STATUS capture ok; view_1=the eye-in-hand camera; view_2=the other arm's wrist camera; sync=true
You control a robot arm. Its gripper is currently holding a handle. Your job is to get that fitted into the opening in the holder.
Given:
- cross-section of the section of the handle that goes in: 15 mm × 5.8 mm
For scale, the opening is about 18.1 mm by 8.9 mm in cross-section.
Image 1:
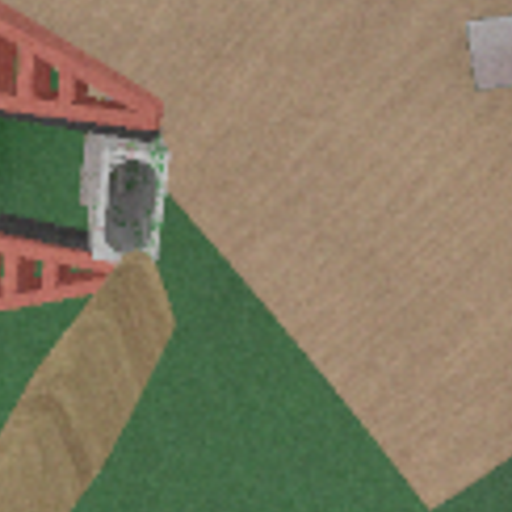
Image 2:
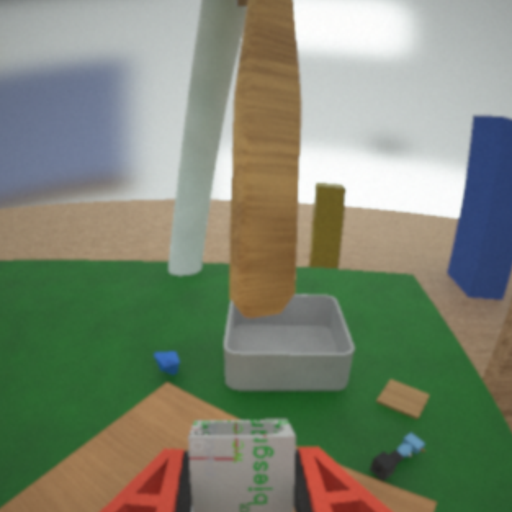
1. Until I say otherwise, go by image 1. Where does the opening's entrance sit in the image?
x=130, y=208
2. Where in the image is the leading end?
x=152, y=286
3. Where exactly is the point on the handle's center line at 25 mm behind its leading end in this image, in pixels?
x=112, y=352
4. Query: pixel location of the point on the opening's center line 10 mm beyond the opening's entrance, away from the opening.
x=134, y=226
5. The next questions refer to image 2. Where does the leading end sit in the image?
x=262, y=313
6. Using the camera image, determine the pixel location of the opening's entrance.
x=241, y=428
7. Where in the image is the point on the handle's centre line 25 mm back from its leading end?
x=266, y=193
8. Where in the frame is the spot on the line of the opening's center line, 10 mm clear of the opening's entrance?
x=240, y=382
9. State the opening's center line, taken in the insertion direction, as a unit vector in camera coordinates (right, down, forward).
[0.00, 1.00, -0.01]
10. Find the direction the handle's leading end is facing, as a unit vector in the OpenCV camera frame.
[-0.03, 0.96, 0.29]
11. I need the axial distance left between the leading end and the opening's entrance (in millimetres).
24
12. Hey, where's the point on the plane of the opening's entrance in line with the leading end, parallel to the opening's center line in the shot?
x=262, y=424
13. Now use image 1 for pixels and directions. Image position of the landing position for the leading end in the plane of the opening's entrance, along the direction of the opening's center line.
x=140, y=233
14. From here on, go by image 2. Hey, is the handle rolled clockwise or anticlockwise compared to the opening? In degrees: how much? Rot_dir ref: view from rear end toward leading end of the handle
27° anticlockwise
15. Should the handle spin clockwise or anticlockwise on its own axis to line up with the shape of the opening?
clockwise
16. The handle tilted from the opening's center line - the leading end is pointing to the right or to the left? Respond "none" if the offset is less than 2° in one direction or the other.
none
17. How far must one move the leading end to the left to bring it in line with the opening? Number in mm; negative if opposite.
5
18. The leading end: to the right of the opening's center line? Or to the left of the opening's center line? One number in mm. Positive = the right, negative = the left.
5
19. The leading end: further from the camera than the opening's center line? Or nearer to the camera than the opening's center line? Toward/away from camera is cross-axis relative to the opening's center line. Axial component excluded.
further
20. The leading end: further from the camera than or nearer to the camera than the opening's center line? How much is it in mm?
3 mm further
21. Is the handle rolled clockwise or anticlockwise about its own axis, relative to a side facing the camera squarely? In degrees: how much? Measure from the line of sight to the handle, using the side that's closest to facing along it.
32° anticlockwise
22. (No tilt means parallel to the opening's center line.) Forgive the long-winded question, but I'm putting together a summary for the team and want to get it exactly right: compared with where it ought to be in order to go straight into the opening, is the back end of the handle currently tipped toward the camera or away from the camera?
Toward
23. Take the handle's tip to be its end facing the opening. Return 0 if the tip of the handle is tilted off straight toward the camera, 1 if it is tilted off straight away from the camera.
1
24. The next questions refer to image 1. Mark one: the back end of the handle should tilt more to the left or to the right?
right
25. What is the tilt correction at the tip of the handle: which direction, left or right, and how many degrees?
Left, 17°
